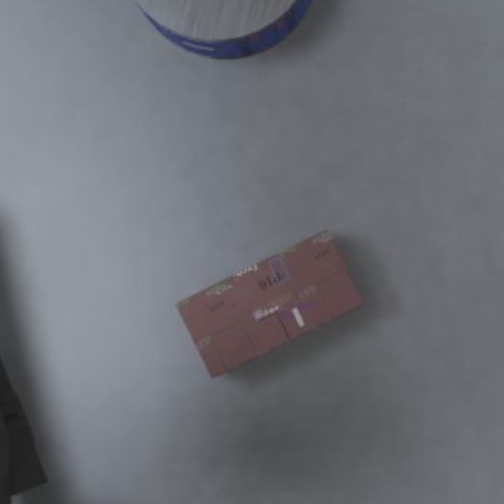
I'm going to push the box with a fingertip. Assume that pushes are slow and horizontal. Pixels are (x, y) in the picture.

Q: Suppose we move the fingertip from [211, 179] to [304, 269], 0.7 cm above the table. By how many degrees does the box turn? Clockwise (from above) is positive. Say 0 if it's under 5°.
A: 30
